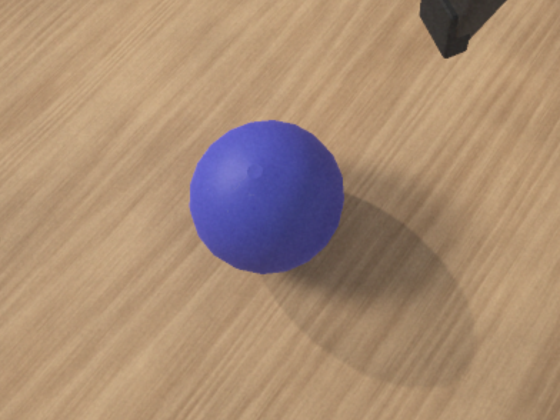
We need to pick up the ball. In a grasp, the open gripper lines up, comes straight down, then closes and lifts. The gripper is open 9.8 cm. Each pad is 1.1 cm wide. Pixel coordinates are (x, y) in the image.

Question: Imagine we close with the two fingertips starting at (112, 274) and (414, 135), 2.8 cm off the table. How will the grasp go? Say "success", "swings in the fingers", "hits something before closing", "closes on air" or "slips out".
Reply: success
